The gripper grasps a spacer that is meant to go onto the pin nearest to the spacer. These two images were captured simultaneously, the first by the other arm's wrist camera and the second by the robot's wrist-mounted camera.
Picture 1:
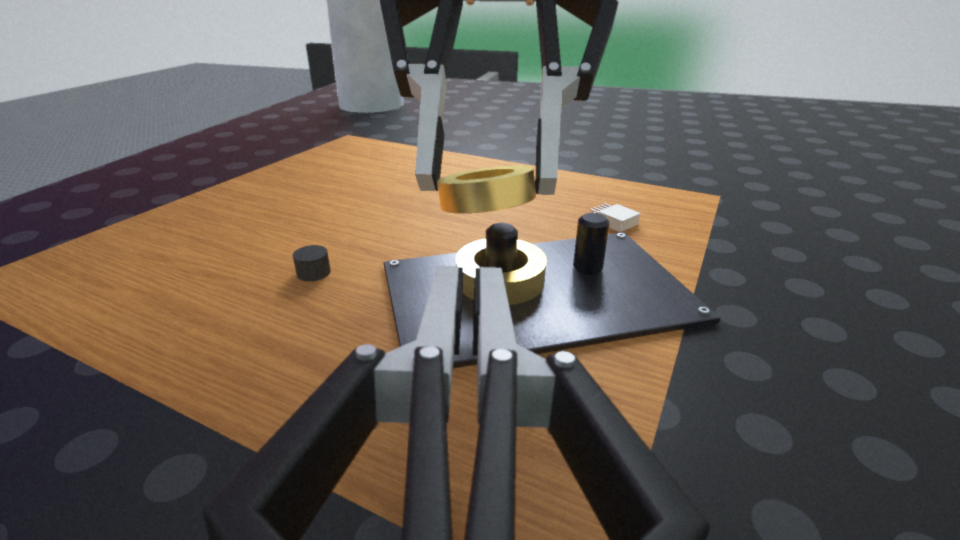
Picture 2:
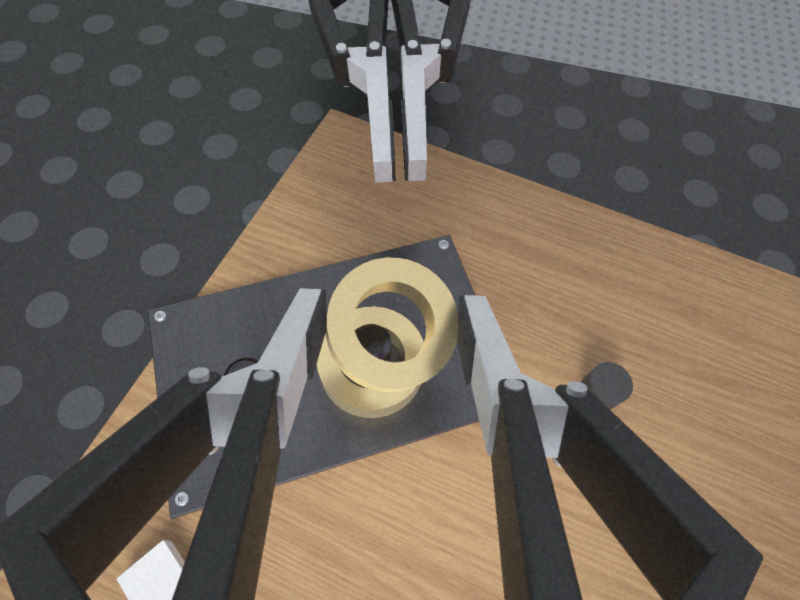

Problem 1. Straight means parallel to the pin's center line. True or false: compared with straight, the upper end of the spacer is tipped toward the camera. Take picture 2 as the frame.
True
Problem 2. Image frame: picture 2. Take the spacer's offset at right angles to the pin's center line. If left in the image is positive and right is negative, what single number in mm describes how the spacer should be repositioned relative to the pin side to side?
+6.7 mm
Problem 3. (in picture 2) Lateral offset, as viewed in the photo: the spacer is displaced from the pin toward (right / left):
Right
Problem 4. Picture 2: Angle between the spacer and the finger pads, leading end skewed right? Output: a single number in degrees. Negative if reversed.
-9
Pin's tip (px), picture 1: (501,227)
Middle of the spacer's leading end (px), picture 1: (488,202)
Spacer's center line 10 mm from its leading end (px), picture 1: (485,181)
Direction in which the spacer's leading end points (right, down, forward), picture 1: [0.13, 0.94, 0.31]
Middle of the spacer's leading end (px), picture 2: (388,328)
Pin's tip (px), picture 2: (370,340)
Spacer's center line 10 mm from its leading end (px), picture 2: (392,323)
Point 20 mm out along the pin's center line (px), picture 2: (369,319)
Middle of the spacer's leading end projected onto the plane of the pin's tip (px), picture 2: (388,342)
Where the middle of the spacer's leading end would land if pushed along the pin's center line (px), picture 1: (488,226)
